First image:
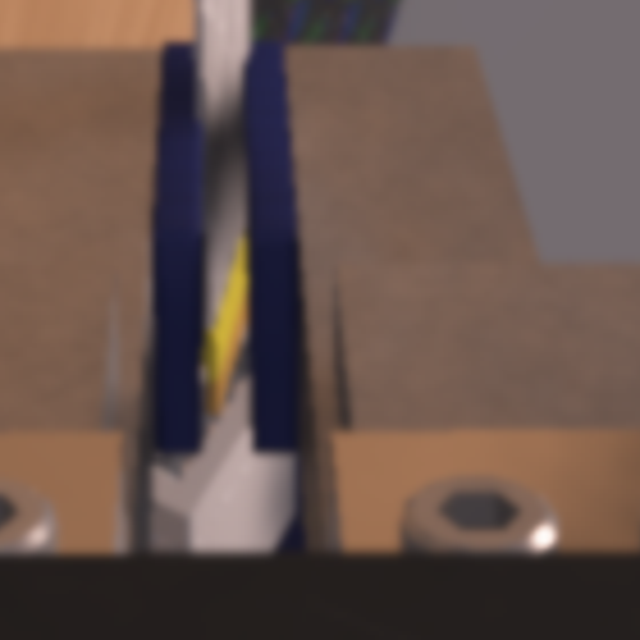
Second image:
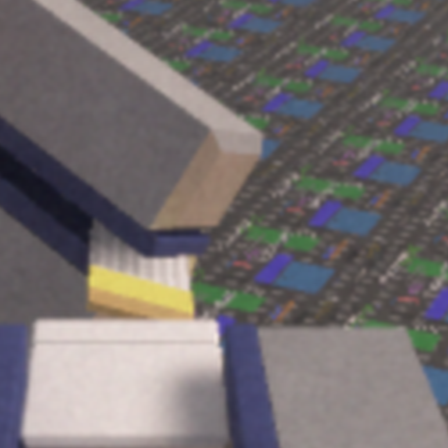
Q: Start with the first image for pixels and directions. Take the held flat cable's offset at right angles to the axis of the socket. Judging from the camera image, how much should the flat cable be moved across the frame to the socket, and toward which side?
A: 1.7 mm toward the left
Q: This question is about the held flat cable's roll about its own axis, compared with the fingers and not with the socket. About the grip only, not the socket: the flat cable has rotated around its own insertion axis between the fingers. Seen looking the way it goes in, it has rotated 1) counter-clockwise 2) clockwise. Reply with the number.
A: 2
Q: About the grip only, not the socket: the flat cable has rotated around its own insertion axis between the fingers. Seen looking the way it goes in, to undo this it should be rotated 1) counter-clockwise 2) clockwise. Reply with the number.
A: 1
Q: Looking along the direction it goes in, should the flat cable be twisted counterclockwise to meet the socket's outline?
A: No.
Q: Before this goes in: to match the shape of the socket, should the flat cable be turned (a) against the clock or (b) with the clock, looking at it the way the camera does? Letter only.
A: b
